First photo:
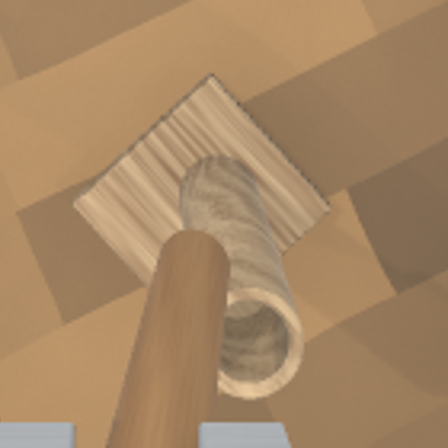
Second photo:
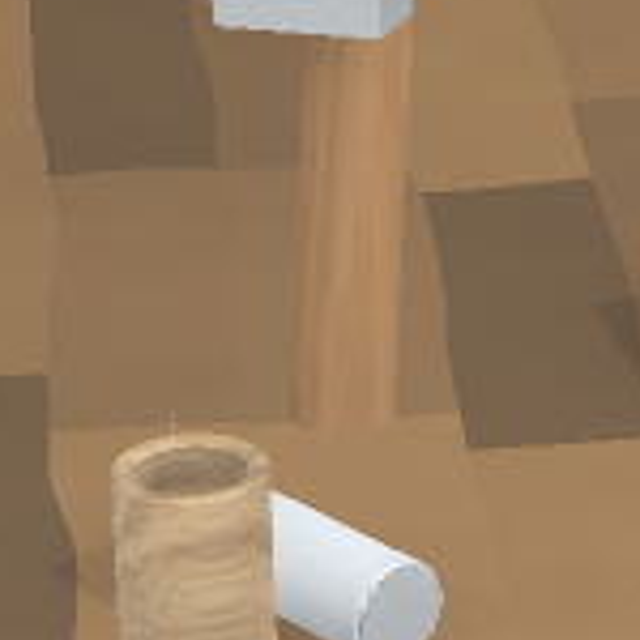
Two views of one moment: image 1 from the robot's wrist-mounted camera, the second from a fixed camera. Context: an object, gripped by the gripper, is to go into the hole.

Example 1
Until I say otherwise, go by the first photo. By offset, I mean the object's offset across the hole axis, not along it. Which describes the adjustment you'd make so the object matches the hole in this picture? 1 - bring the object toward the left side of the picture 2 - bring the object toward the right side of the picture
2

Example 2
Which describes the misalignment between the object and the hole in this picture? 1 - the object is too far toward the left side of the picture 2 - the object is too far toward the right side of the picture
1

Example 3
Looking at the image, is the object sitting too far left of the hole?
Yes

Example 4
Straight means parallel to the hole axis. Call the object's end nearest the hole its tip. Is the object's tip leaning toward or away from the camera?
It's leaning away from the camera.

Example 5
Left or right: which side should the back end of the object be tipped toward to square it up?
Right

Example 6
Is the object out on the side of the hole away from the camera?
No
